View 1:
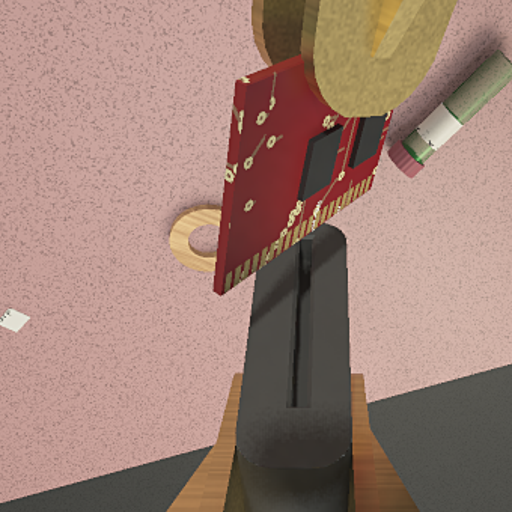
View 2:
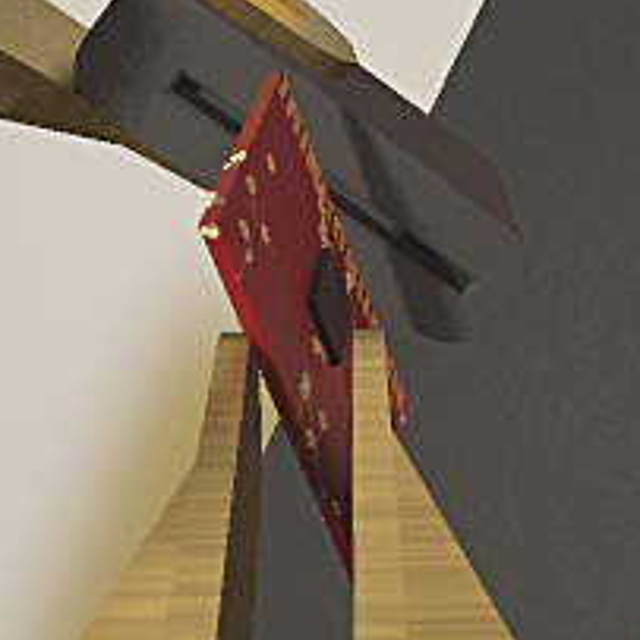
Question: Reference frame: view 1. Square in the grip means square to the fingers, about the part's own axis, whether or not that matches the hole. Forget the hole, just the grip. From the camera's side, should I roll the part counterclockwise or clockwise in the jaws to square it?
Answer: clockwise
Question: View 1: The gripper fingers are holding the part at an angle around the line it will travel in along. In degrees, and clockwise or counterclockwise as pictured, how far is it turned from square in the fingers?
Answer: 18 degrees, counterclockwise
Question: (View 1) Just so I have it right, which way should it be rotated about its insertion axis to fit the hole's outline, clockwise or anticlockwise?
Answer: Anticlockwise
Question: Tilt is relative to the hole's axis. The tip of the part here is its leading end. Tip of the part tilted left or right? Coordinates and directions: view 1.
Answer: Left
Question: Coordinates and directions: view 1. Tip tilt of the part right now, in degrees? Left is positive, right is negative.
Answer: +10°
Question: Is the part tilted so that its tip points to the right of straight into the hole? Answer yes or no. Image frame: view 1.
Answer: no
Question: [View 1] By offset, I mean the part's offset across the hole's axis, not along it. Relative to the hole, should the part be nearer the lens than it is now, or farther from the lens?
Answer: Nearer
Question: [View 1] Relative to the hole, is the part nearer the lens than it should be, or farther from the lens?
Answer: Farther
